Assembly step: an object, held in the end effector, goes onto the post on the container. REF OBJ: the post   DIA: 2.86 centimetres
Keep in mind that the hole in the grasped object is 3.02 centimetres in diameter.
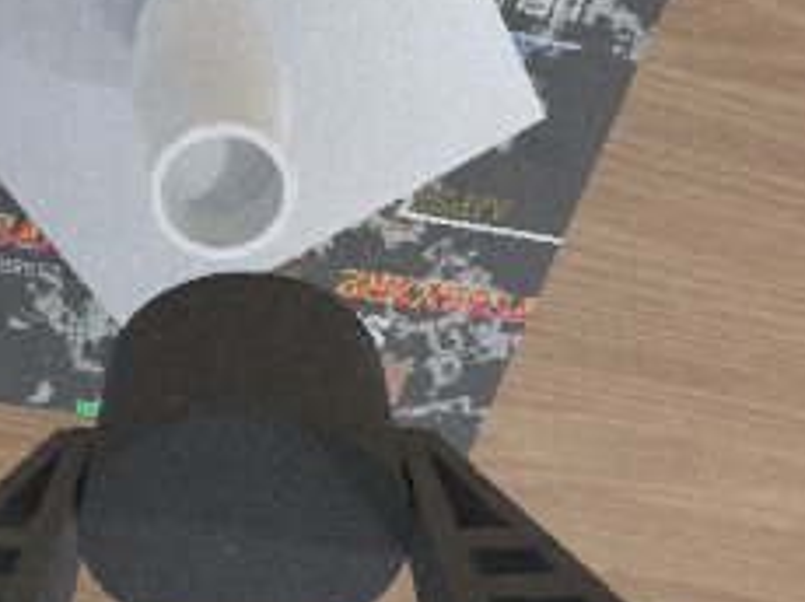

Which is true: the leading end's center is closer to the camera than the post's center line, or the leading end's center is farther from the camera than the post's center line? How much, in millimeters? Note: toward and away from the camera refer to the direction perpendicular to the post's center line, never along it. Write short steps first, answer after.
Leading end at (245, 385), post at (222, 193)
Gap along the axis ≈ 68.6 mm
Pushed straight on, it lands at (218, 165)
Its miss has a component of 28.8 px closer to the camera
Scale that way ≈ 4.91 px/mm
Offset = 28.8 / 4.91 = 5.9 mm
Answer: 5.9 mm closer

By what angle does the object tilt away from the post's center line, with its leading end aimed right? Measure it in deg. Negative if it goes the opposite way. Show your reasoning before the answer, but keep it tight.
Leading end at (245, 385)
20 mm back along its center line: (245, 505)
If it were straight, that would be at (258, 497)
The difference has a component of 14.1 px left
At about 9.35 px/mm, that's 14.1 / 9.35 = 1.5 mm
Its back end leans asin(1.5 / 20) = 4° that way, so its leading end points right
Answer: 4

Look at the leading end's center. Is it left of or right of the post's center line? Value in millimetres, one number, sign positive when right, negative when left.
0.0

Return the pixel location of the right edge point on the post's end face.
(294, 185)

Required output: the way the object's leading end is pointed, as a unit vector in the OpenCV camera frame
[0.00, -0.58, 0.82]
